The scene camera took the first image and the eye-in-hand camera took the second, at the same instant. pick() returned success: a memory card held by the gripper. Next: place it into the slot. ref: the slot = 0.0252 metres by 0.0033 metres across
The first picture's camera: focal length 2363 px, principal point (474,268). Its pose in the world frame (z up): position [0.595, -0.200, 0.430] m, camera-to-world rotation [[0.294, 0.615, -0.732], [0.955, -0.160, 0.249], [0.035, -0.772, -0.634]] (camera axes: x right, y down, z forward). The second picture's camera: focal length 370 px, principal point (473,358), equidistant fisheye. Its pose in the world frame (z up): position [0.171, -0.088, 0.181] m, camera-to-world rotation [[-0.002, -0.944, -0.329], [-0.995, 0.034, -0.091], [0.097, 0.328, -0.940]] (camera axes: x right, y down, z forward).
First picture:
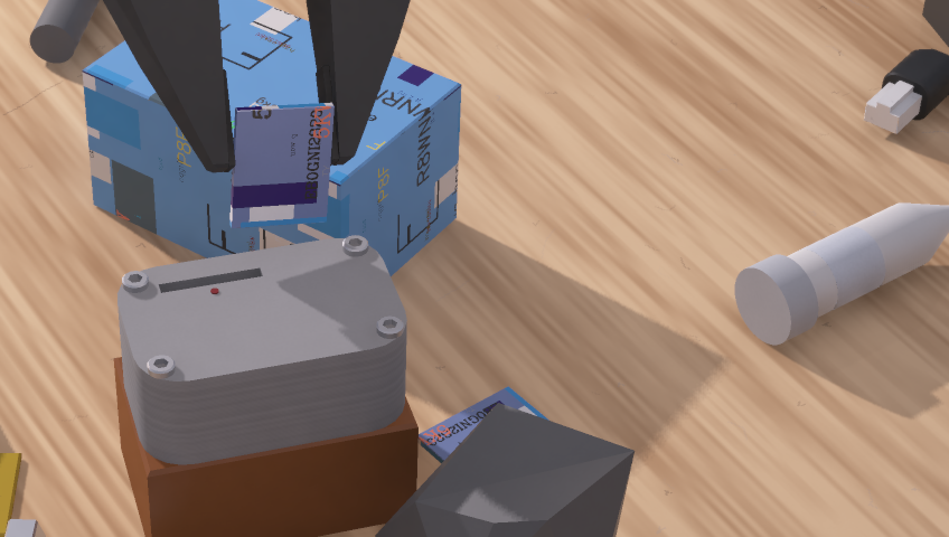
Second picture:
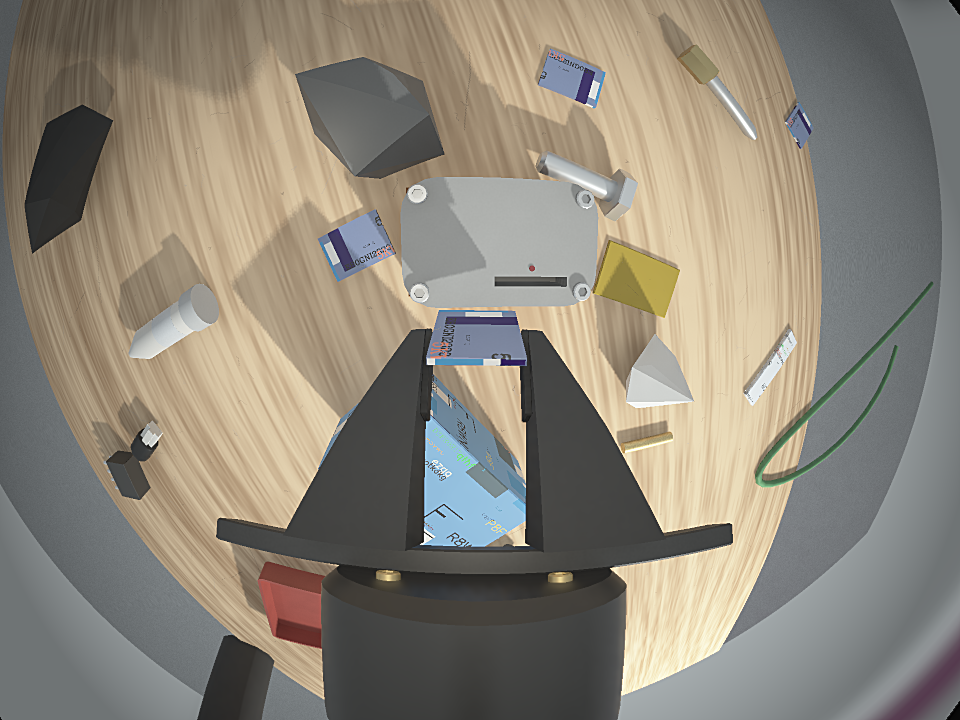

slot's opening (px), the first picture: (210,280)
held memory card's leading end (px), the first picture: (278,223)
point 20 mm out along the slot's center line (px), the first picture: (207,215)
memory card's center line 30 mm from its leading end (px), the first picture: (284,114)
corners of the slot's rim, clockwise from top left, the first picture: (158,284), (259,267), (263,276), (161,293)
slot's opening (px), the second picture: (531,281)
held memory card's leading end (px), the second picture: (476,313)
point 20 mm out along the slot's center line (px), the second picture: (548,290)
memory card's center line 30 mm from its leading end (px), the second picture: (476,358)
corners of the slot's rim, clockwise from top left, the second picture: (494,276), (567,277), (566,286), (494,286)
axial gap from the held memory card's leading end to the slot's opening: 6.8 mm
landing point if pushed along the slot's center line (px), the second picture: (474,308)
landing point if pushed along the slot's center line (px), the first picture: (278,245)
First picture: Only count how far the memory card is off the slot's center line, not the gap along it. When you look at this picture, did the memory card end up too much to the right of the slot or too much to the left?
right
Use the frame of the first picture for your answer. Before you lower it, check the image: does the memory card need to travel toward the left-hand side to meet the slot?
Yes
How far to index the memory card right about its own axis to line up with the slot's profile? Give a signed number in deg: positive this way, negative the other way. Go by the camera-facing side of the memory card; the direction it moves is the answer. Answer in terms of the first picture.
0
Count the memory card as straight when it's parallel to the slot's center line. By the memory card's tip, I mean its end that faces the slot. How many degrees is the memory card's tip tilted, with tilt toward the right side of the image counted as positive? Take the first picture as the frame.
-4°
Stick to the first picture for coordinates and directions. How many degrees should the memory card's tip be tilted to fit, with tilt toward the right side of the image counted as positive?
4°
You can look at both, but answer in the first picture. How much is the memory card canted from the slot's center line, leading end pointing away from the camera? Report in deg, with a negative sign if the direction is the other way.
-10
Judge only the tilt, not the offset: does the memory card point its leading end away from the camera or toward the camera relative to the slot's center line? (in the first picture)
toward
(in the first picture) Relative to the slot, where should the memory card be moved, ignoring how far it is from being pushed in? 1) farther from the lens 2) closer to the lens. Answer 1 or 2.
2
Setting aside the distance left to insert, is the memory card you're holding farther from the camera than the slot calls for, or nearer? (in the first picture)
Farther
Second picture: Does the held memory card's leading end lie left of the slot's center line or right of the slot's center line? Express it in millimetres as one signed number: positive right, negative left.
-19.1
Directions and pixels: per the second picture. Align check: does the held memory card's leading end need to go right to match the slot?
yes
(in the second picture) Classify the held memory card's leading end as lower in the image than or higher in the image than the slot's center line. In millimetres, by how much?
lower, 9.1 mm
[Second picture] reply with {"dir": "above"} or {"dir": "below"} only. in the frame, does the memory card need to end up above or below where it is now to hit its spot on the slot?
{"dir": "above"}
